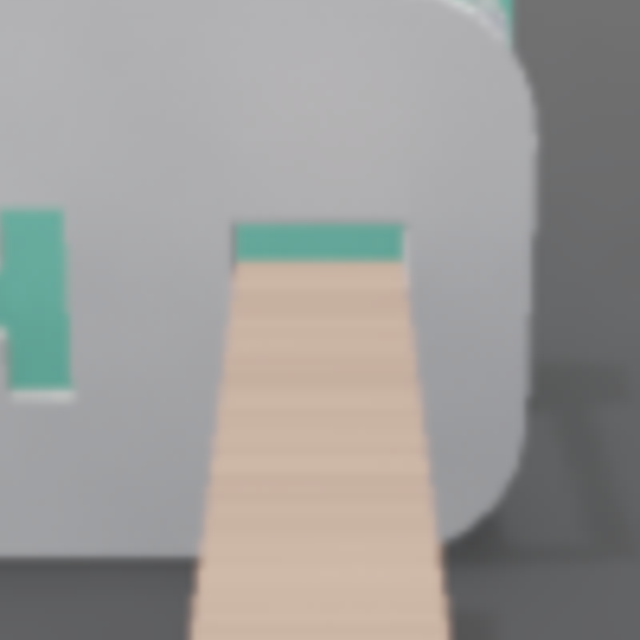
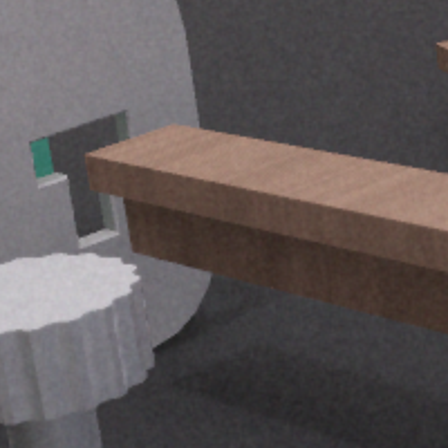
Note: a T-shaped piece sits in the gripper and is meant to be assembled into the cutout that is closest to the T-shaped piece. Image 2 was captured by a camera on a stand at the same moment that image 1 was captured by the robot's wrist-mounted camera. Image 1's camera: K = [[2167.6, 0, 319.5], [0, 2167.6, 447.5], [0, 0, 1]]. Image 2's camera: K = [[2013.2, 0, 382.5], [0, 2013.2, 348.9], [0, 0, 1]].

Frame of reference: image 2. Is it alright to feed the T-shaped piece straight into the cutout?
Yes. It's lined up and straight, so push it straight in.
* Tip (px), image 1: (319, 341)
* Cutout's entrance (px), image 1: (320, 305)
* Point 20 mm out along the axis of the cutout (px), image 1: (320, 367)
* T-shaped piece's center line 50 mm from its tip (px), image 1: (319, 538)
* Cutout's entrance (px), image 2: (90, 183)
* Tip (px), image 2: (138, 193)
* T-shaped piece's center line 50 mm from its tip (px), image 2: (358, 242)
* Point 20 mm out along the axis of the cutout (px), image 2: (167, 201)
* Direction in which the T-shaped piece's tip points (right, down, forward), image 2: [-0.69, -0.19, 0.69]
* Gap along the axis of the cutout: 13 mm
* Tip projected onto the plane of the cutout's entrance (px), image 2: (89, 182)
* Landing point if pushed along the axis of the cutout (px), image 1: (319, 303)

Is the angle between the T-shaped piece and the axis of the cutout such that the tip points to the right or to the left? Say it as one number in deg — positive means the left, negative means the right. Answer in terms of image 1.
0
